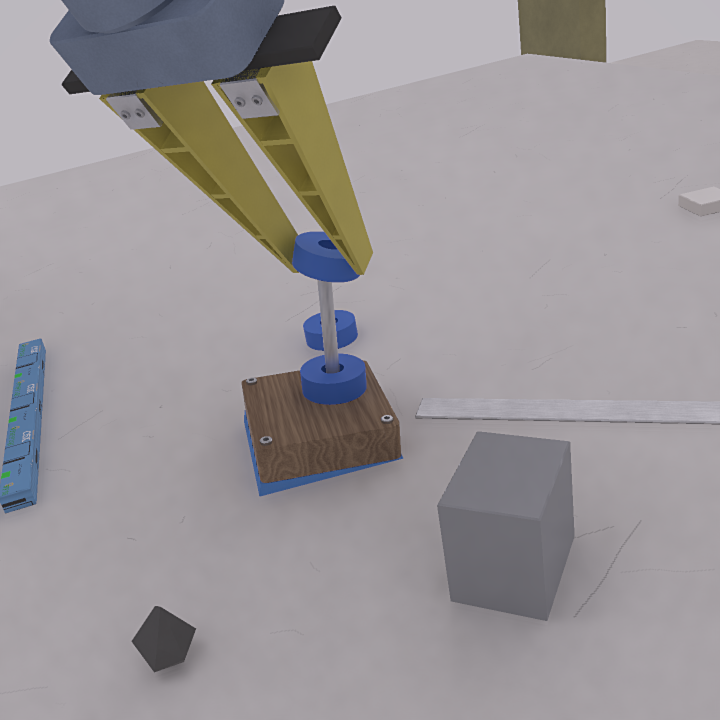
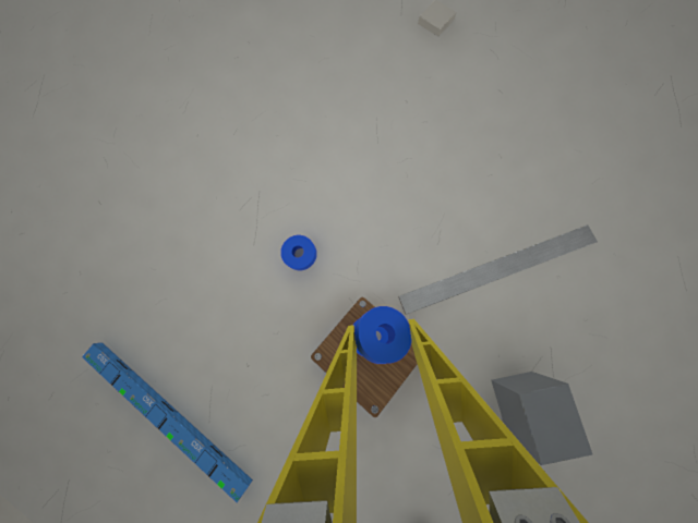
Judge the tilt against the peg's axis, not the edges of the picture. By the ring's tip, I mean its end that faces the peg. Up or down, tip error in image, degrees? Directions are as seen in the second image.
Down 7°
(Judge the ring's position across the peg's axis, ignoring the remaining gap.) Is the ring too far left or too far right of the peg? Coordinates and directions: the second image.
right
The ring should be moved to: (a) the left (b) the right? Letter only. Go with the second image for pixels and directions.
a
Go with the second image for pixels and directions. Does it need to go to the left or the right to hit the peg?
left
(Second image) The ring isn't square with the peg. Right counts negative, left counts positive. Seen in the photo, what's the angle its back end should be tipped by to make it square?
12°
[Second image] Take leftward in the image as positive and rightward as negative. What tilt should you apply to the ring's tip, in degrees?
-12°
